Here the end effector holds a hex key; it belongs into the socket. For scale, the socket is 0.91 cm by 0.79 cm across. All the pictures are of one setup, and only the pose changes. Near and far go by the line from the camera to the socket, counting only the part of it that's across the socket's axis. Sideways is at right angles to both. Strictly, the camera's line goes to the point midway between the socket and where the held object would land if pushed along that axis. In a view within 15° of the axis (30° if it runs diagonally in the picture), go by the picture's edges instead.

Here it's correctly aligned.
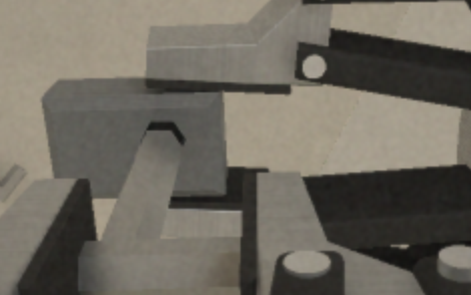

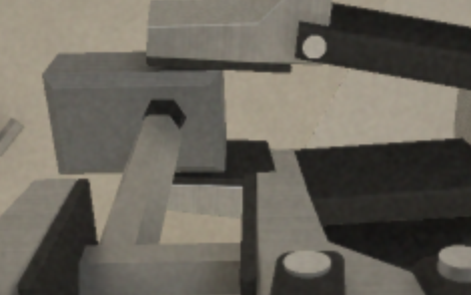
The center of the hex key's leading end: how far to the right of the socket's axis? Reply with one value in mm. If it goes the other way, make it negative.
0
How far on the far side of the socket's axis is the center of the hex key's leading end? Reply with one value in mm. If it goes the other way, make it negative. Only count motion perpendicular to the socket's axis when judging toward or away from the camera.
0
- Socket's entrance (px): (164, 118)

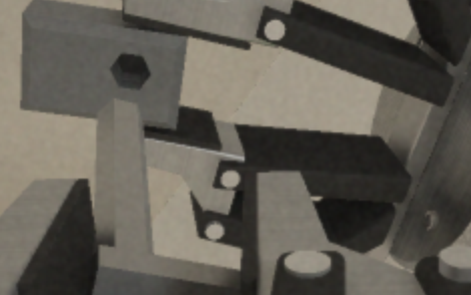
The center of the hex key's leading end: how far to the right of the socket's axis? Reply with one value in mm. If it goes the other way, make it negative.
0
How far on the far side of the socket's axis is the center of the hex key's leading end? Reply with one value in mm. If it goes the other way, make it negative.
0
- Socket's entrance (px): (130, 71)

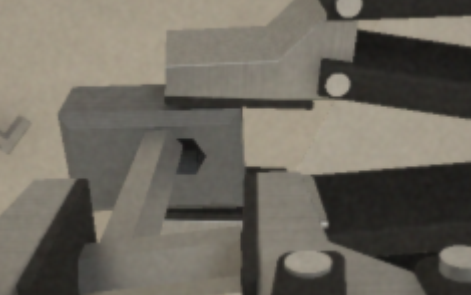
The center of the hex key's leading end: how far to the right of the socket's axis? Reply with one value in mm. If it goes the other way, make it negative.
-5
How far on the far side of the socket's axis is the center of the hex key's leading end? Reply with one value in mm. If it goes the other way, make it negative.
-1
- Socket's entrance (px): (183, 156)

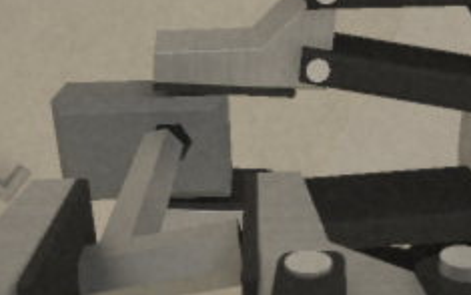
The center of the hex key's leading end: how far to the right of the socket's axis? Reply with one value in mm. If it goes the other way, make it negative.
-1
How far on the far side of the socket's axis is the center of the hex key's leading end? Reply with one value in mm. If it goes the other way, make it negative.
-1
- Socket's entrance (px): (170, 142)

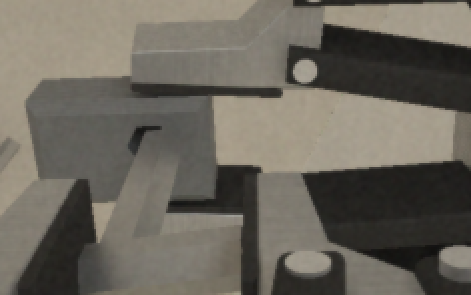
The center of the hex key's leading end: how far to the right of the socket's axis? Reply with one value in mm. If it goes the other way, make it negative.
2
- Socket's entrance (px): (150, 145)

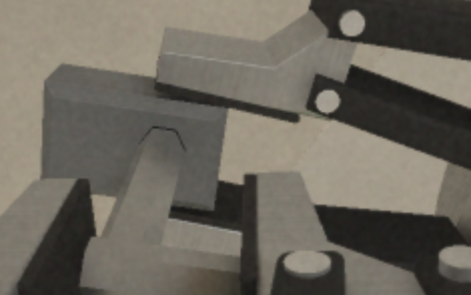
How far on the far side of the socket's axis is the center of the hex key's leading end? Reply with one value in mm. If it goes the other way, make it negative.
0
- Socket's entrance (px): (162, 146)

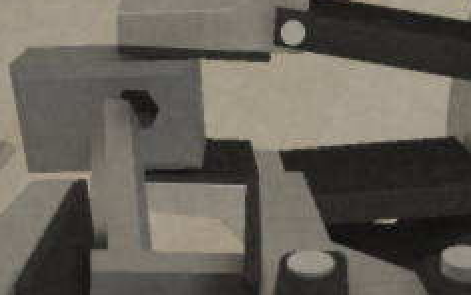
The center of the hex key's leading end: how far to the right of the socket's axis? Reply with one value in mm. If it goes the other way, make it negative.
-3
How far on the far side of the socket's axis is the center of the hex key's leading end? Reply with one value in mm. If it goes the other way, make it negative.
2
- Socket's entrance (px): (136, 110)
